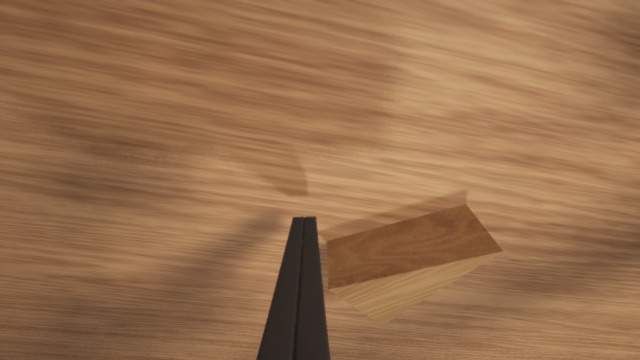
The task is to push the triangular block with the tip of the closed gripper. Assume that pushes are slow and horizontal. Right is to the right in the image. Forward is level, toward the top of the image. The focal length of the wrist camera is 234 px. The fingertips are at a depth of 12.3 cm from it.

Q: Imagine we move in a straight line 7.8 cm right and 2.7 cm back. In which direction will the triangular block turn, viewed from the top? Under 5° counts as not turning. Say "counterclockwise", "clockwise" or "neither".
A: clockwise
